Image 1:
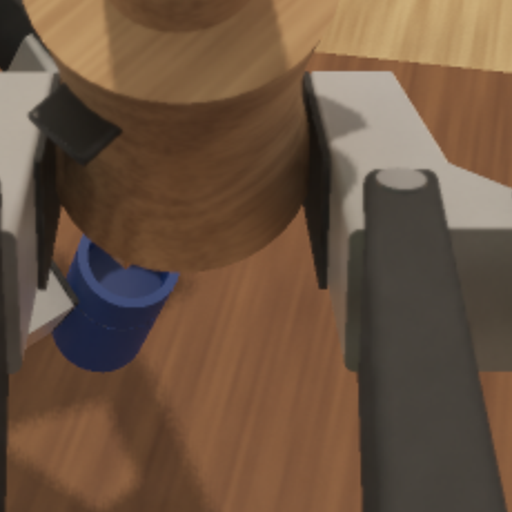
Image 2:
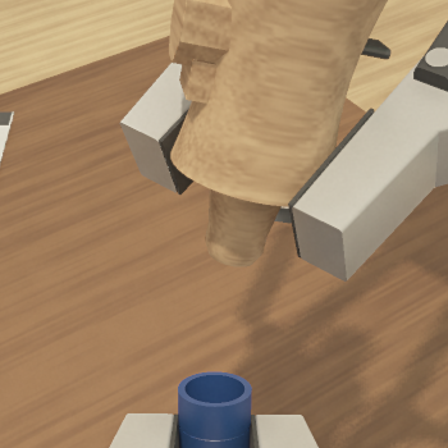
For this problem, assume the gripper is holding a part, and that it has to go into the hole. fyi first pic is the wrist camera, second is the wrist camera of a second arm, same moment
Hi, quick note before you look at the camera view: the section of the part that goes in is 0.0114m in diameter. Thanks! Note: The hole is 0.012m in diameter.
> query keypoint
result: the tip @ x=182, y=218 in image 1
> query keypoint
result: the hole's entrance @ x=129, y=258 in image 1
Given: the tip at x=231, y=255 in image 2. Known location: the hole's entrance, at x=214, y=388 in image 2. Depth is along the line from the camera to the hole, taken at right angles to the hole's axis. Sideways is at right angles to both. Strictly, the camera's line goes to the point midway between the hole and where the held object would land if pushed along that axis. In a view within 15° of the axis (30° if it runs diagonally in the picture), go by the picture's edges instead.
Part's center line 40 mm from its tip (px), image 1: x=181, y=36
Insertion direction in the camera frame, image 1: [-0.23, 0.60, 0.77]
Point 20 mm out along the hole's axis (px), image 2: x=215, y=294
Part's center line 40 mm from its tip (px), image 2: x=284, y=39
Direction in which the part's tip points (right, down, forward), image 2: [-0.21, 0.82, 0.54]
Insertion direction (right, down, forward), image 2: [-0.01, 0.90, 0.44]
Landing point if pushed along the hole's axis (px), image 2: x=229, y=374
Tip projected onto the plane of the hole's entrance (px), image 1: x=139, y=304

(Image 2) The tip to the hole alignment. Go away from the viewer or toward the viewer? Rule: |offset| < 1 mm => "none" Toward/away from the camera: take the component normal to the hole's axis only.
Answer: Toward

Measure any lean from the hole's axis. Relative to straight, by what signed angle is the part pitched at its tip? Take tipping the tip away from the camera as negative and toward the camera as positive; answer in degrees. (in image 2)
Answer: -7°

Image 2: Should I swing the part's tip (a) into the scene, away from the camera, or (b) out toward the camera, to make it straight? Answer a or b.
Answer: b

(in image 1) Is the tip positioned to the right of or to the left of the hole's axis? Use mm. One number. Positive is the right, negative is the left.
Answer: 4.0

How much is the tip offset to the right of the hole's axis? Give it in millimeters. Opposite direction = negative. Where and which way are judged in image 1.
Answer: 4.0
